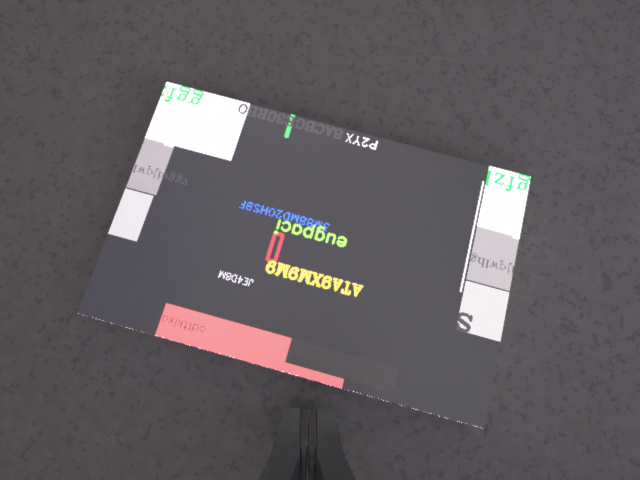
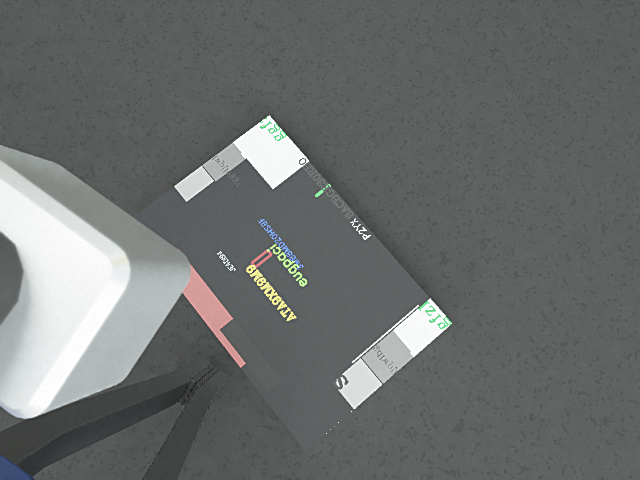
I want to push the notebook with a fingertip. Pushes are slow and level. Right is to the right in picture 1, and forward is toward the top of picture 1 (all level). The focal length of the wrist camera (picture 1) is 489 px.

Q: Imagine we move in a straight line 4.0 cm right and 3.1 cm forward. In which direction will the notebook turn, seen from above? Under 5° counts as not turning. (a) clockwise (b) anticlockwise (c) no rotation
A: b
